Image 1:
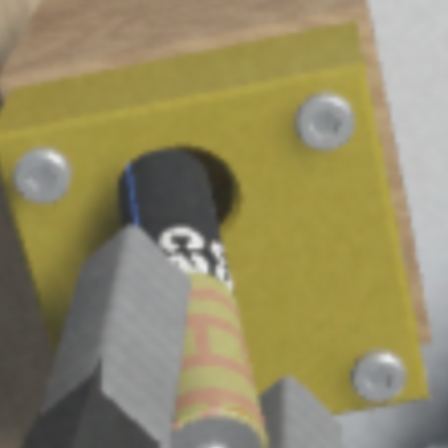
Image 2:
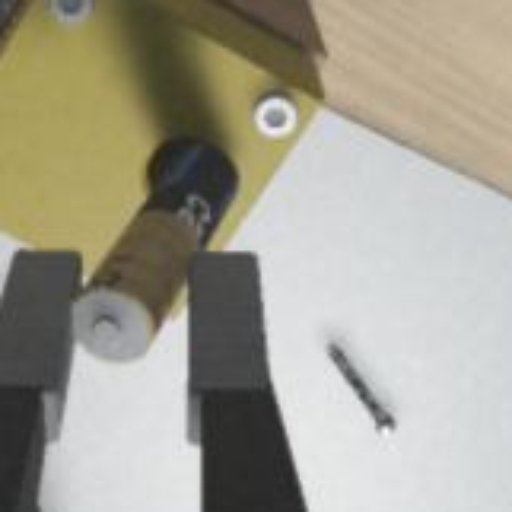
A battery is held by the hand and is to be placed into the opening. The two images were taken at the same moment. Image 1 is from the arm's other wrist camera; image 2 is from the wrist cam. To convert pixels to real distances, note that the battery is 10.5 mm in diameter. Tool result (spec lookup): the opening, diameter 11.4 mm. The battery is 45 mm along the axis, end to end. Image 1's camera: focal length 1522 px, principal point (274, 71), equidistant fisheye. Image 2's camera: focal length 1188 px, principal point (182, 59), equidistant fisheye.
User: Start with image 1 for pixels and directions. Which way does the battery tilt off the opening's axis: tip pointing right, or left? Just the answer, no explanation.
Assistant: left
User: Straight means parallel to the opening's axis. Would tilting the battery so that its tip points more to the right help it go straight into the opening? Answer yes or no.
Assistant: yes
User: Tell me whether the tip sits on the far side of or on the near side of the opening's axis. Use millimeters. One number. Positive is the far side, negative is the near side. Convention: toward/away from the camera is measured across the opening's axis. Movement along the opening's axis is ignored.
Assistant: -1.6
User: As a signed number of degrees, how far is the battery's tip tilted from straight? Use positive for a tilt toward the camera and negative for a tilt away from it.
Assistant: +9°
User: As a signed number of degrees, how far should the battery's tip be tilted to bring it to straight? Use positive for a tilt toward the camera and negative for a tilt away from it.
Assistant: -9°
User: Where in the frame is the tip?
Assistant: (162, 185)
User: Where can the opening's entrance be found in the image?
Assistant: (184, 197)
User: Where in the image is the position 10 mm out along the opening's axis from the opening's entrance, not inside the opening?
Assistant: (178, 234)
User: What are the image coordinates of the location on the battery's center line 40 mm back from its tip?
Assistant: (205, 425)
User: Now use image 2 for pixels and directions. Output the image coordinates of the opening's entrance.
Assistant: (184, 174)
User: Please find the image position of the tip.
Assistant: (205, 176)
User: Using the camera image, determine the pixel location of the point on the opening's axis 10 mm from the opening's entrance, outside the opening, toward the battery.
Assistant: (183, 204)
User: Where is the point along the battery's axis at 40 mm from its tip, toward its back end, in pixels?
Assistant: (120, 310)
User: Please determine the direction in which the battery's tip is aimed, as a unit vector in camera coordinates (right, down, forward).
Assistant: [0.27, -0.31, 0.91]
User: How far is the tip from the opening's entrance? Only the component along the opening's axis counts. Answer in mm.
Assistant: 1.4 mm
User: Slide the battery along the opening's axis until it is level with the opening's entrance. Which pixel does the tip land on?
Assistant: (205, 172)
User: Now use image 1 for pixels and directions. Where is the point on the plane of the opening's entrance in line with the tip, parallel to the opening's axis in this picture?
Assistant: (163, 181)
